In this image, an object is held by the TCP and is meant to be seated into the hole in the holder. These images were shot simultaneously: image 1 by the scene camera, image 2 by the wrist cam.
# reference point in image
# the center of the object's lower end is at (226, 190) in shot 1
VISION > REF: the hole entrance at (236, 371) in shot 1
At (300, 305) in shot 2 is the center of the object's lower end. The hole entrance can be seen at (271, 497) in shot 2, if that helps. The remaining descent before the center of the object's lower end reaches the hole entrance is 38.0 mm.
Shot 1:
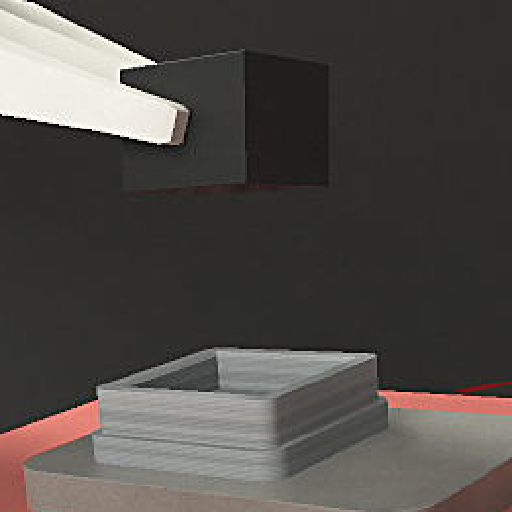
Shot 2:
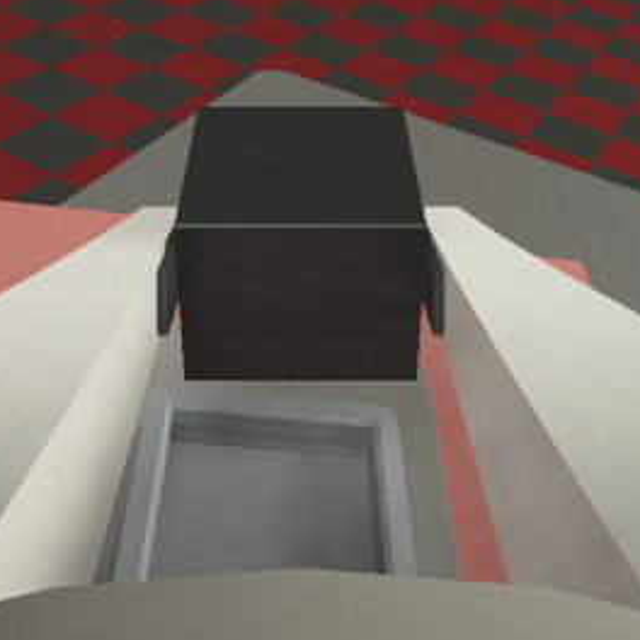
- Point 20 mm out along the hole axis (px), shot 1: (229, 277)
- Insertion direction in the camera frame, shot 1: [0.11, 0.96, 0.26]
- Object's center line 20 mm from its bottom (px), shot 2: (300, 188)
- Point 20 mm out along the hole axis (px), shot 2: (286, 403)
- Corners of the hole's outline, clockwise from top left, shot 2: (172, 404), (374, 423), (391, 612), (142, 591)
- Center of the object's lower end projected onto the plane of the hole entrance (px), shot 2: (271, 493)
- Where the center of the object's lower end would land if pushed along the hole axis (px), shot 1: (240, 371)

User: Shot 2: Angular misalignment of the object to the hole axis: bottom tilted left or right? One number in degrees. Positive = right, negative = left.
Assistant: 7

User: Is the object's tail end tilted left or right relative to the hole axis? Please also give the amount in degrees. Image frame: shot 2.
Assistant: Left, 7 degrees

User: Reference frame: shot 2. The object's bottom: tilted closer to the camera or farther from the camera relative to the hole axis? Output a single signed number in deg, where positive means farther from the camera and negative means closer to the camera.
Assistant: 2

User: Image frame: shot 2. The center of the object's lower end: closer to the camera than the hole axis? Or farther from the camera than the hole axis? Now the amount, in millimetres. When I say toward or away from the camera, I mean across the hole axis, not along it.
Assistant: Farther, 1 mm
